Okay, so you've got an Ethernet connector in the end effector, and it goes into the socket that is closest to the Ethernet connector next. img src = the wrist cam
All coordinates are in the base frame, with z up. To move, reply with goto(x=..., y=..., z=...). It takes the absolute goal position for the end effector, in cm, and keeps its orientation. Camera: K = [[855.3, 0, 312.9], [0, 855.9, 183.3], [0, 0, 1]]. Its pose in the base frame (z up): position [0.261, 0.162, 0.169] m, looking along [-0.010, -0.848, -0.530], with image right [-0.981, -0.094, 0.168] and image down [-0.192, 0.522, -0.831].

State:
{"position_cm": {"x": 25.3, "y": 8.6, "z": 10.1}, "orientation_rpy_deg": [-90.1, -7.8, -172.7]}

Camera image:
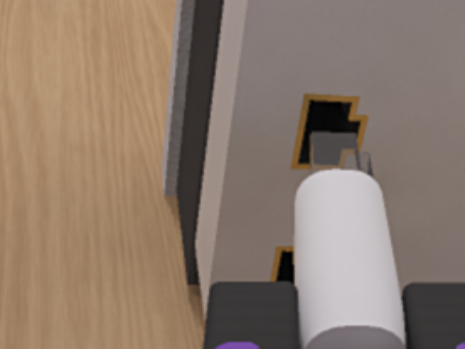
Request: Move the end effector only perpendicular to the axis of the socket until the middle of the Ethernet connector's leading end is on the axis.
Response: goto(x=25.2, y=8.6, z=10.0)
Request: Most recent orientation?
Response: [-90.1, -7.8, -172.7]
